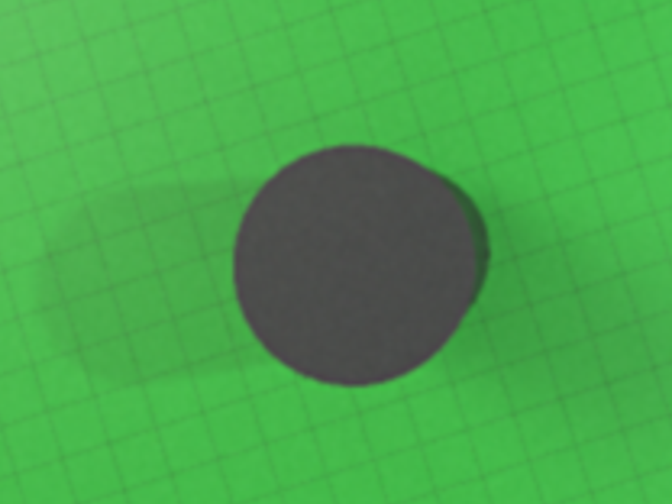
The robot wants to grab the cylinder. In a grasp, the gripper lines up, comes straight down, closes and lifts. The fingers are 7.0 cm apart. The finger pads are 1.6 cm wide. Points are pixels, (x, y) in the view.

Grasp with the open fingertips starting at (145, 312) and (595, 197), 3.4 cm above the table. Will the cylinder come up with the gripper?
Yes
